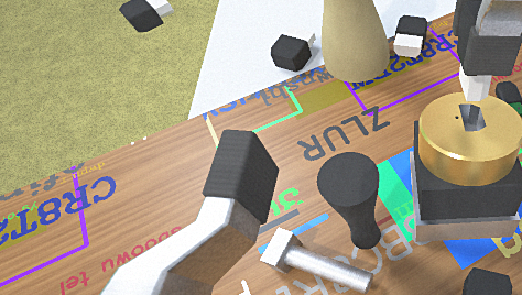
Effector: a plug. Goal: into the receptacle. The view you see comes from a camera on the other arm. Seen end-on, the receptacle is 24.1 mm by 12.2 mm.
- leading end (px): (473, 88)
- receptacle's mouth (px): (472, 116)
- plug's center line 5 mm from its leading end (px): (474, 79)
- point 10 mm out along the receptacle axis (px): (475, 102)
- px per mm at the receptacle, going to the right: 1.8
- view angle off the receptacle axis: 52.1°
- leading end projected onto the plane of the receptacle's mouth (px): (468, 117)
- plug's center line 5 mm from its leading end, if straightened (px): (474, 80)
